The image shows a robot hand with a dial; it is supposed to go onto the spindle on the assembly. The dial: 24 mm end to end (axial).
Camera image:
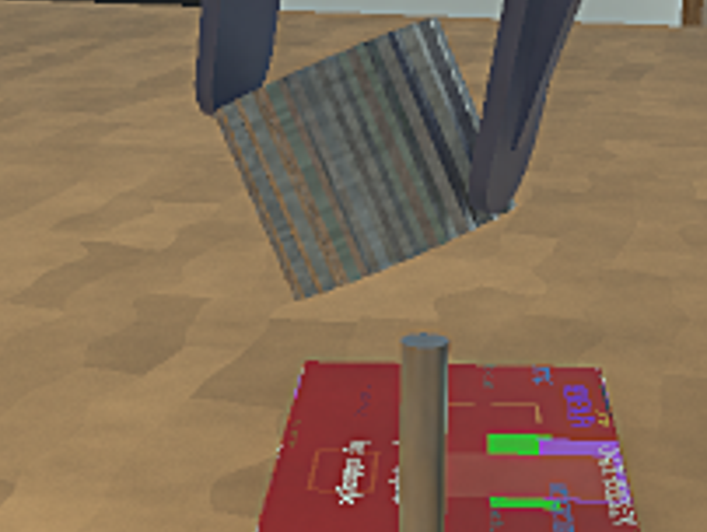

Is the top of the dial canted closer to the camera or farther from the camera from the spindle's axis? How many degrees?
Farther, 11°
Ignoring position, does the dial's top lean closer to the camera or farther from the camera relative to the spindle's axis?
Farther
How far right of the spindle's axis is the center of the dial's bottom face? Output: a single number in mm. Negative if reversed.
-2.5
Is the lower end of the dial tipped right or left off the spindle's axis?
Right
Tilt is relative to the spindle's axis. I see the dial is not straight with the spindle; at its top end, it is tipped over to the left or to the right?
It is tipped to the left.
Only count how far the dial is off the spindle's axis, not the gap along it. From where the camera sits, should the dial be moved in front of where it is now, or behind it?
behind
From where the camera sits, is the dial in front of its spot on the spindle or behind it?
in front
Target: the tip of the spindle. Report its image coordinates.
[424, 340]
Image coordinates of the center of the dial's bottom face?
[405, 252]
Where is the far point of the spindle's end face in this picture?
[424, 333]
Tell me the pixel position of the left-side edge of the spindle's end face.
[400, 340]
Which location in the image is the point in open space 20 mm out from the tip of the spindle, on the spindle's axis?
[427, 180]
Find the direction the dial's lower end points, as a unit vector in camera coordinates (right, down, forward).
[0.39, 0.91, 0.12]
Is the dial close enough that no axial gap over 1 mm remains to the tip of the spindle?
No
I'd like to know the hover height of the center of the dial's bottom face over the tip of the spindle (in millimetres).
11.8 mm
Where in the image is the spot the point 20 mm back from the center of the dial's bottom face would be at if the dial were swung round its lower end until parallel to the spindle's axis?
[407, 84]
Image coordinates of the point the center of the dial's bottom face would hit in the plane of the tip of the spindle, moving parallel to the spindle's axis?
[404, 347]
